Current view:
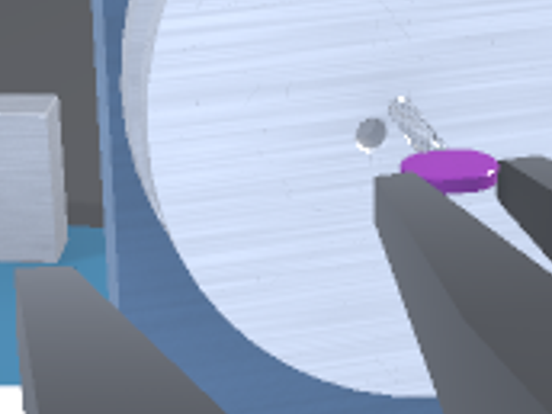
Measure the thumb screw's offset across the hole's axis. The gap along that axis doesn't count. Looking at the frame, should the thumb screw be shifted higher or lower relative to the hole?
Lower
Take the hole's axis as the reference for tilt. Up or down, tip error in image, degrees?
Up 2°
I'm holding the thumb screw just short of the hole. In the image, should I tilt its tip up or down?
Down
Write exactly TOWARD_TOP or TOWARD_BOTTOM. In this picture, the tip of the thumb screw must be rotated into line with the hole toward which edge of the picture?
TOWARD_BOTTOM
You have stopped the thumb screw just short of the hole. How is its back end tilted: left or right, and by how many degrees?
Left, 5°
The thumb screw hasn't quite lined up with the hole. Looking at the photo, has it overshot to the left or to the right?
It has overshot to the right.
